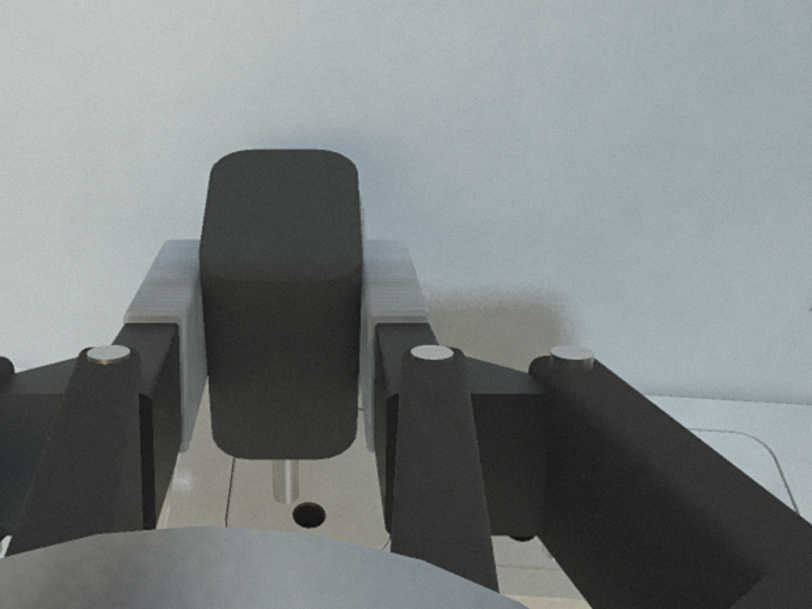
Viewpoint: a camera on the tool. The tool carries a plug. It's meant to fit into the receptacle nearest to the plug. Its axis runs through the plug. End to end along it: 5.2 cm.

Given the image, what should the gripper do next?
Tilt the plug's rear end 3 degrees to the right, pivoting on its tip. Twist it 2 degrees clockwise, as seen from its rear end. Move the plug 4 mm to the right and 5 mm further from the camera. Then push it straight in.
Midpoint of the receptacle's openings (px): (311, 474)
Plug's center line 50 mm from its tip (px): (282, 217)
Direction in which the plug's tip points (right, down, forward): [0.00, 0.83, 0.56]
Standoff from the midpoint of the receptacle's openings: 10 mm
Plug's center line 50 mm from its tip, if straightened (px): (299, 213)
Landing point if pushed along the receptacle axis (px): (285, 494)
